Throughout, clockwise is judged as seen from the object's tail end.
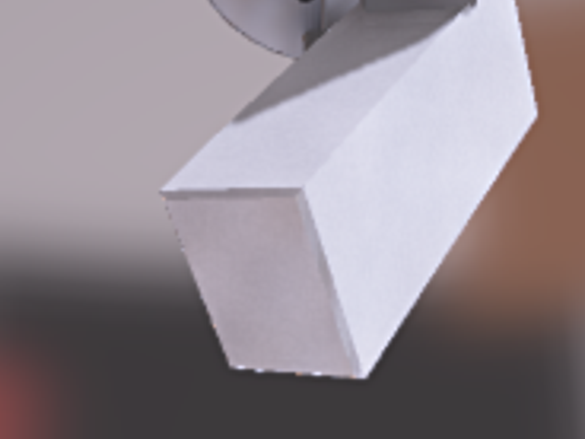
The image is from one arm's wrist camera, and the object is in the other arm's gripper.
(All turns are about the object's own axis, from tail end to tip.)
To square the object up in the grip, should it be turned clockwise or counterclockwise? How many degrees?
counterclockwise, 16.1°
